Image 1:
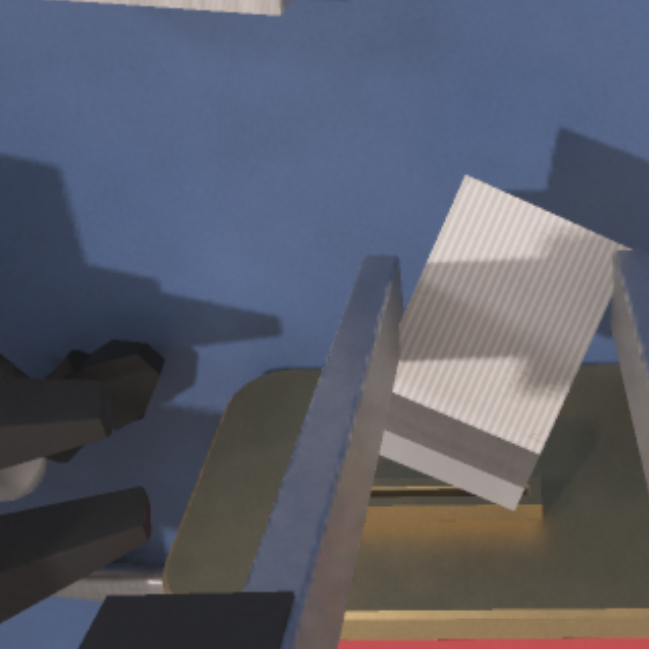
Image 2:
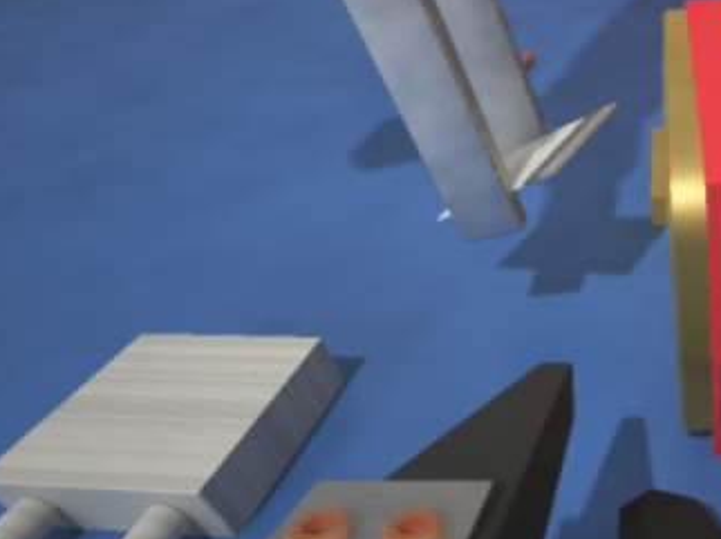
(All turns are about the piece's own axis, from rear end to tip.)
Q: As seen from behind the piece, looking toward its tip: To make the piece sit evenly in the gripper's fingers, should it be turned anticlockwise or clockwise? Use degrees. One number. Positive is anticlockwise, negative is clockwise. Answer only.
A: -5
